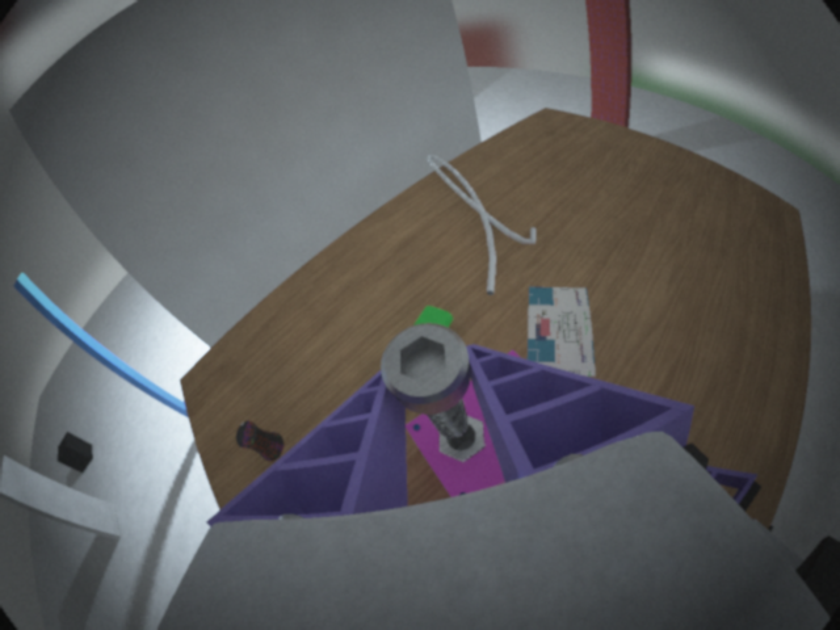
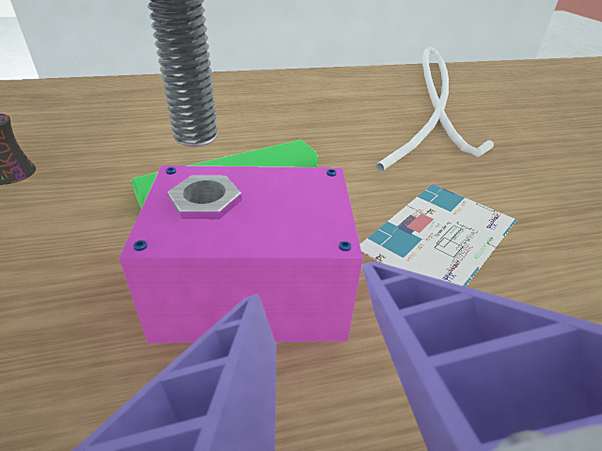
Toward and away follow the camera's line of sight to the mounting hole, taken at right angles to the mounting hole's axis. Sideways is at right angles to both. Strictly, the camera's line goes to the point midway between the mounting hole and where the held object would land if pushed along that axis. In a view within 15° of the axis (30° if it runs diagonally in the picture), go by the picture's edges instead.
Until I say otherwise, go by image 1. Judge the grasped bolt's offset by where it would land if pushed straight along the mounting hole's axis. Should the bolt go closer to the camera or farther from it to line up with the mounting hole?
Closer
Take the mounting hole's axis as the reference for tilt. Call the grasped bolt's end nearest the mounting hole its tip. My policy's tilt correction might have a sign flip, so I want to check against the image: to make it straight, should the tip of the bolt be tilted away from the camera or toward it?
The tip should be tilted toward the camera.
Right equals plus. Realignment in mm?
0.7 mm
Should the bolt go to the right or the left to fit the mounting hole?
It should go to the right.
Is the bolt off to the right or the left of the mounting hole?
It's off to the left.
